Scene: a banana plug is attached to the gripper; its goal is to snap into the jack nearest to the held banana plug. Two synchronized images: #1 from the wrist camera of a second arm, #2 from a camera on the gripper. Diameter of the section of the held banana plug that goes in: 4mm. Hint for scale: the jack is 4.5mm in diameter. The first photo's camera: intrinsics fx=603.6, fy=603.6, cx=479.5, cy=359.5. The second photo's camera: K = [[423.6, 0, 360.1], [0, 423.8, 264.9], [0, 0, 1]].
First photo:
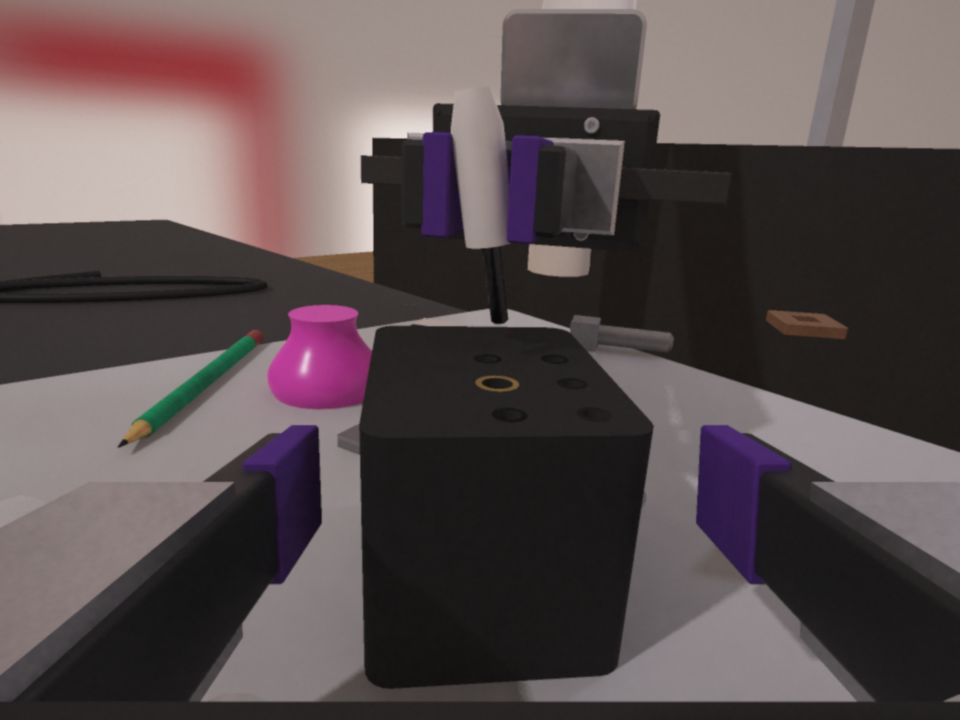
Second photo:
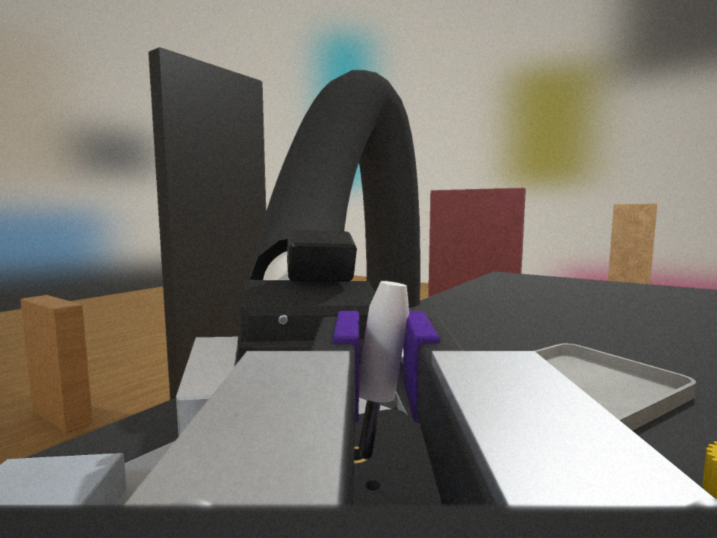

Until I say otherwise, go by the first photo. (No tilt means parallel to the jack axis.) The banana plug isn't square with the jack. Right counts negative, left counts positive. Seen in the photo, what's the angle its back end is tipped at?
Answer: 10°
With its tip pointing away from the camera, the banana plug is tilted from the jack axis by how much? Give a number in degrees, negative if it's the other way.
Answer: 1
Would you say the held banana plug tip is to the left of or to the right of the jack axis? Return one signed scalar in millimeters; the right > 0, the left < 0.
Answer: 2.4
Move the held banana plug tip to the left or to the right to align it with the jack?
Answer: Left
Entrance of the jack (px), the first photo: (487, 358)
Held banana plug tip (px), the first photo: (500, 322)
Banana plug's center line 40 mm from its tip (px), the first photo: (478, 135)
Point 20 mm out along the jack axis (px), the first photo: (492, 273)
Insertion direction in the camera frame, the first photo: [-0.04, 0.95, 0.32]
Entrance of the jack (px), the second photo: (372, 485)
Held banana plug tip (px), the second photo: (364, 456)
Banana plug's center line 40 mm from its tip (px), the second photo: (388, 315)
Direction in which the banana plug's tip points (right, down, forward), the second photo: [-0.16, 0.98, 0.08]
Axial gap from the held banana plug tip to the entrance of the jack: 8.8 mm
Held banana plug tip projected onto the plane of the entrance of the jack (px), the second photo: (364, 486)
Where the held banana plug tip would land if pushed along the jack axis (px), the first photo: (497, 359)
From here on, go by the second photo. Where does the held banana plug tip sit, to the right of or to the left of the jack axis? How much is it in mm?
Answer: Left, 2.4 mm
